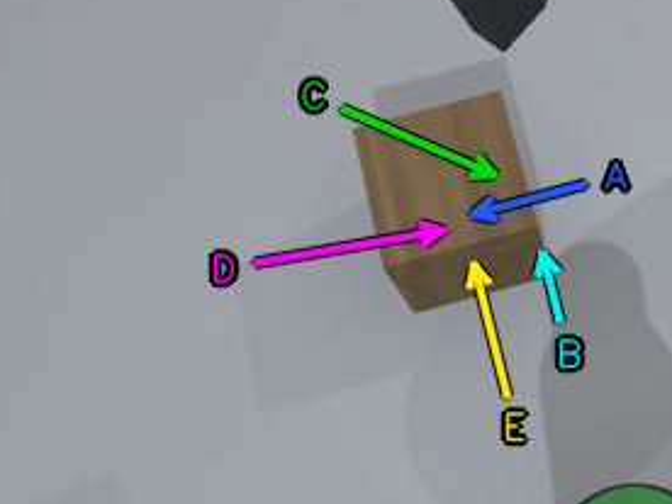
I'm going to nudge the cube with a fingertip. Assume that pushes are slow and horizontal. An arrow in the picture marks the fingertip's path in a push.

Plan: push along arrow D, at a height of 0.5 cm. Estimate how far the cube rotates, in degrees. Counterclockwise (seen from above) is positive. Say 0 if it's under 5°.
0
